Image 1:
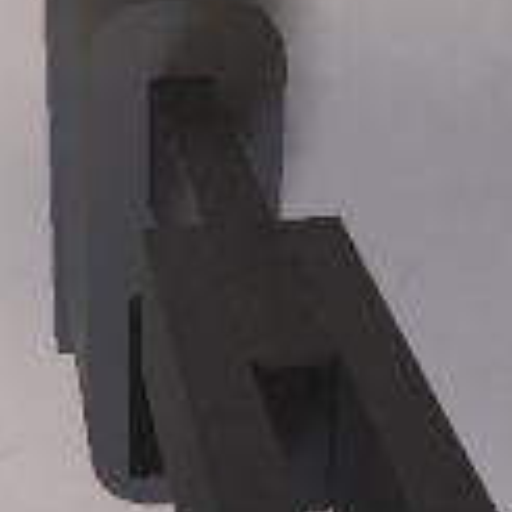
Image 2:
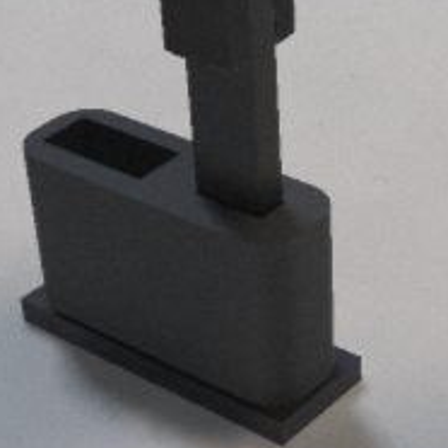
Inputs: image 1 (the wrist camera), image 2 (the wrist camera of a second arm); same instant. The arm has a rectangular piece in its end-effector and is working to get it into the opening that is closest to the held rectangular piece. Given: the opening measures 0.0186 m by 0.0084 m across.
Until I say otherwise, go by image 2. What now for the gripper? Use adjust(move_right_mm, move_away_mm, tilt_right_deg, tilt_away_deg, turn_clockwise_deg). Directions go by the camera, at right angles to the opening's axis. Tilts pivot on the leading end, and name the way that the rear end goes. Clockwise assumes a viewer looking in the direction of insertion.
adjust(0.0, 0.0, 0, 0, 0)
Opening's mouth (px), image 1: (181, 143)
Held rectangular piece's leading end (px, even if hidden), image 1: (181, 144)
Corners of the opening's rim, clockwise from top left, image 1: (149, 80), (214, 77), (211, 204), (149, 208)
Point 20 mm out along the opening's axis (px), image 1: (208, 218)
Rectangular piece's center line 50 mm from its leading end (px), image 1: (265, 368)
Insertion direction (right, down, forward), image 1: [-0.10, -0.42, 0.90]
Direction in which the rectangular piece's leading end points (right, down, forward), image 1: [-0.11, -0.42, 0.90]
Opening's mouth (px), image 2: (239, 196)
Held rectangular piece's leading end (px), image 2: (239, 196)
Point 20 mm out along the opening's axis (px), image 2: (234, 114)
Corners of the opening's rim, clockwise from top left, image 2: (194, 192), (219, 176), (284, 200), (260, 218)
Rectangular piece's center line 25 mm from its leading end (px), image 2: (232, 92)
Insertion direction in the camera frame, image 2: [0.06, 0.79, 0.61]
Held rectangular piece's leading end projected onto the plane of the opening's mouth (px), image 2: (239, 196)
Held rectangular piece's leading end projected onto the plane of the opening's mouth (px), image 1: (181, 143)
